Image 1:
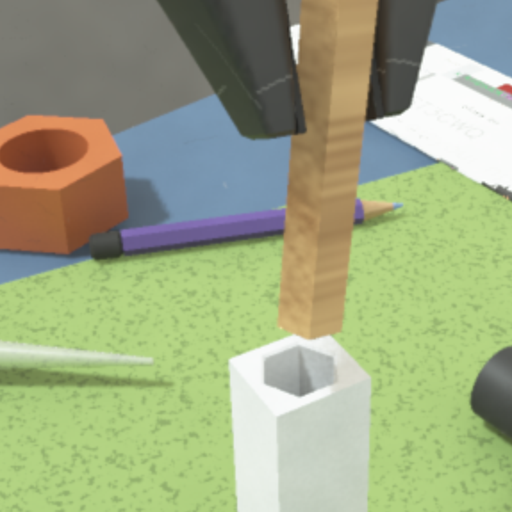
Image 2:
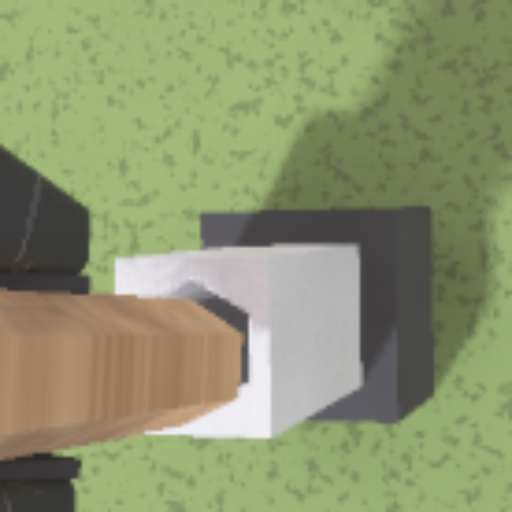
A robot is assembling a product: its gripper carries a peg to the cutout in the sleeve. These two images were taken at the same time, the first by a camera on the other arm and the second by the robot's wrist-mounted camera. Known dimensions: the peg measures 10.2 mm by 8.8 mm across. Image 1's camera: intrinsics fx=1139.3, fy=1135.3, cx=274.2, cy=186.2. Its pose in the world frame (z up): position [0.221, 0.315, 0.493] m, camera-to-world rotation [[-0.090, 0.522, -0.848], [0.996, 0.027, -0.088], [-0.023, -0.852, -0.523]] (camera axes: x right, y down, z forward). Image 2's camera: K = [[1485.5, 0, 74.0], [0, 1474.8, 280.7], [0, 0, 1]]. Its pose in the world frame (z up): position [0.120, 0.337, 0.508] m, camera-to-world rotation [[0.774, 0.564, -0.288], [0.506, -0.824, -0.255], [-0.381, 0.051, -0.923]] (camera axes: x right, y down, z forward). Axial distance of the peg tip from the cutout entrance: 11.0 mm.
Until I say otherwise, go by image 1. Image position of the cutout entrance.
(299, 368)

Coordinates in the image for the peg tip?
(309, 322)

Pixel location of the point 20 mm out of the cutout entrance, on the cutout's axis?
(297, 256)

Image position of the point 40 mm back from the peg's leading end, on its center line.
(333, 56)

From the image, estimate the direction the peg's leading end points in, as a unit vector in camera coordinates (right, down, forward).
[-0.06, 0.86, 0.50]

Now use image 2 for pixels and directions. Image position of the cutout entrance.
(191, 347)

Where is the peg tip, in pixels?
(189, 362)

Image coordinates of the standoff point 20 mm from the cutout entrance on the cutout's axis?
(109, 371)

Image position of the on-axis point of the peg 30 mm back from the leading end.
(45, 371)

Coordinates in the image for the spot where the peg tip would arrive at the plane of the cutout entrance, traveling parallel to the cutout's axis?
(228, 349)

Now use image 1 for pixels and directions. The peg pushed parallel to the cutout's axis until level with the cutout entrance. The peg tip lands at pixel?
(310, 382)

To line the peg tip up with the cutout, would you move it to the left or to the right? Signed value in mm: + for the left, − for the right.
1.5

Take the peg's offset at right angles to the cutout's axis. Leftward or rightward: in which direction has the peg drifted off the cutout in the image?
Rightward

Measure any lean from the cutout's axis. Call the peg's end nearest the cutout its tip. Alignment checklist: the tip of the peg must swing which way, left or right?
right

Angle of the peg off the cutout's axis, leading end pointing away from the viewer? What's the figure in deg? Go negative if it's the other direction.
-2

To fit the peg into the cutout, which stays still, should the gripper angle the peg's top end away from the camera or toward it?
Angle the top end 2 degrees toward the camera.

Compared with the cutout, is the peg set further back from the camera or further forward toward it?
Further forward

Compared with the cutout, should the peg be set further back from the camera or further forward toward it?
Further back

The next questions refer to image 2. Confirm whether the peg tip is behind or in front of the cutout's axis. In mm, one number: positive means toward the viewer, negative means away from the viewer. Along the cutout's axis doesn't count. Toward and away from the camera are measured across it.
3.2

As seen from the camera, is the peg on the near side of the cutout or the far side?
near

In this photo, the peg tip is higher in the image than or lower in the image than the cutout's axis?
lower

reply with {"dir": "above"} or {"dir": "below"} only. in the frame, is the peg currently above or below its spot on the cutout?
{"dir": "below"}
